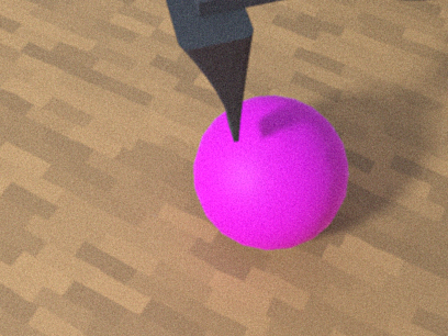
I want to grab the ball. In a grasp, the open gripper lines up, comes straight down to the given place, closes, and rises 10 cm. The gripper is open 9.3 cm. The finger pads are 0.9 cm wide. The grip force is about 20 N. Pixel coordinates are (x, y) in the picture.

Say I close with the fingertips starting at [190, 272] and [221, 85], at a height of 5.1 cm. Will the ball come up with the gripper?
No.
